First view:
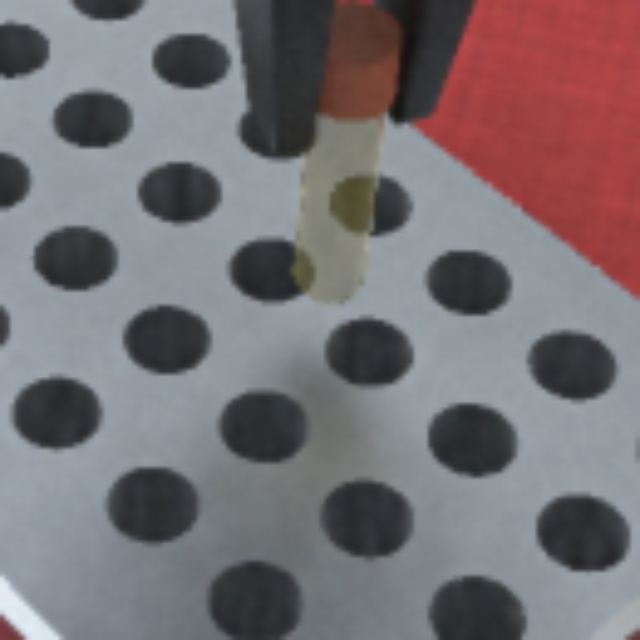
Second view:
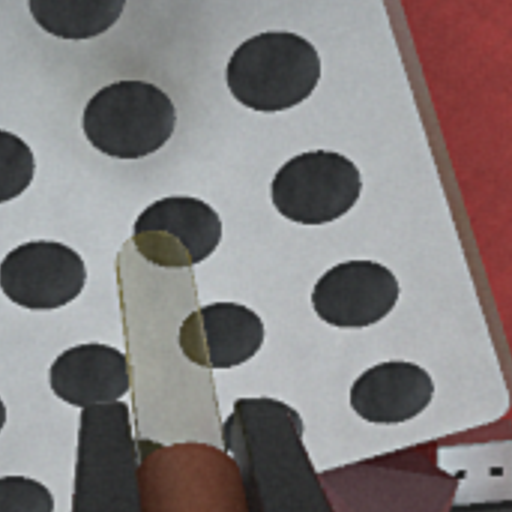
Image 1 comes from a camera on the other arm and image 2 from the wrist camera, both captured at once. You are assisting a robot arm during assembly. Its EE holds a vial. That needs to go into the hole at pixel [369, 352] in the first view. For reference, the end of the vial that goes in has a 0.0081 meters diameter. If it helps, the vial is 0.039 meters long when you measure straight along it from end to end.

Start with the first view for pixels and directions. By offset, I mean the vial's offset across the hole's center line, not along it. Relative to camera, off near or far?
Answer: Far

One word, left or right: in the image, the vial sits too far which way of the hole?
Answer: left

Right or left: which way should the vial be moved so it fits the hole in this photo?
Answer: right

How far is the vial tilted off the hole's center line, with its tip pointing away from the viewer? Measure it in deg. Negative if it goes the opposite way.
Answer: 0
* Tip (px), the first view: (328, 279)
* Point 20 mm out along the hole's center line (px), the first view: (384, 237)
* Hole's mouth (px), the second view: (177, 232)
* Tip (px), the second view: (152, 257)
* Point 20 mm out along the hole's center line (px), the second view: (199, 356)
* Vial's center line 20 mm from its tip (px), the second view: (173, 394)
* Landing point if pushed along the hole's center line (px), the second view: (143, 202)
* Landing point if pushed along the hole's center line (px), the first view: (322, 333)

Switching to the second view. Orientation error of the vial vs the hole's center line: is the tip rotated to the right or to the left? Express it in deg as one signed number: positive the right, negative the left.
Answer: 0
